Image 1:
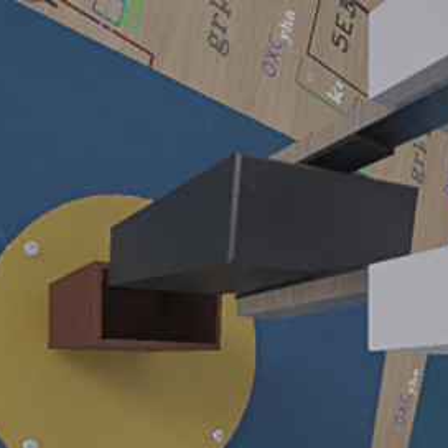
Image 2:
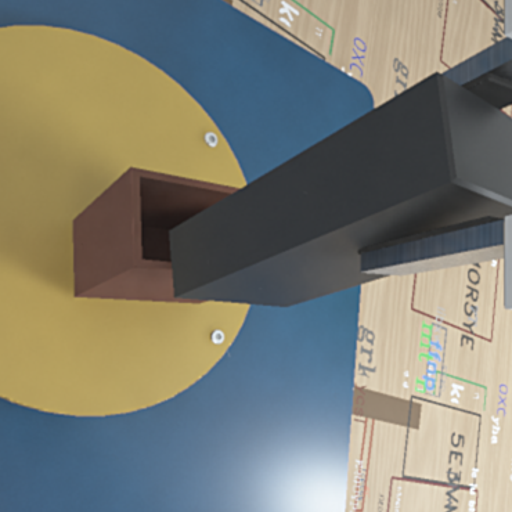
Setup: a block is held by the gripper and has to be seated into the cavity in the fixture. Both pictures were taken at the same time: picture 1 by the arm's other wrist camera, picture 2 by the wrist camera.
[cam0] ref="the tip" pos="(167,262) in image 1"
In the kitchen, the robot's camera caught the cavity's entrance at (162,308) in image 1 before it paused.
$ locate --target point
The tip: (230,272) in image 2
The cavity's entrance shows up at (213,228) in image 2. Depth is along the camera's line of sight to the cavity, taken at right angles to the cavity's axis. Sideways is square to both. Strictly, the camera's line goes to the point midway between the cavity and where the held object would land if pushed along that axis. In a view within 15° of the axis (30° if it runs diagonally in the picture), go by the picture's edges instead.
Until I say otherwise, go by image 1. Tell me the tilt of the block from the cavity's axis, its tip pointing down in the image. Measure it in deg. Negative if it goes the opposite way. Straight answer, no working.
-3

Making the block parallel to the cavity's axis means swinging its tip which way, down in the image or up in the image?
Down

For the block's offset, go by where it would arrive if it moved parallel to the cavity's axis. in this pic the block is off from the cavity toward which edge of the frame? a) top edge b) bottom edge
a

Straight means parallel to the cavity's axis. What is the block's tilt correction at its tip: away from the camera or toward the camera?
The tip needs 8° toward the camera.
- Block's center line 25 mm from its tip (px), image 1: (197,255)
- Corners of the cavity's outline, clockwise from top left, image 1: (101,267), (218,280), (216,344), (100,338)
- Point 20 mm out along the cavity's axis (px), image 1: (190,302)
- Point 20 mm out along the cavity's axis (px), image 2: (247,210)
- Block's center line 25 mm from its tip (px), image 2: (287,249)
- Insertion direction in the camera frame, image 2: [-0.57, 0.05, 0.82]
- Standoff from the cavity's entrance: 6.6 mm
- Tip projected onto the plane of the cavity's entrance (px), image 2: (220,276)
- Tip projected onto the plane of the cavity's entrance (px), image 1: (158,265)

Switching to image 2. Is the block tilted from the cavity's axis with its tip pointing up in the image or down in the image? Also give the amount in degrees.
2° down

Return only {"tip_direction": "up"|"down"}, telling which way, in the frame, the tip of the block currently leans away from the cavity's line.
{"tip_direction": "down"}
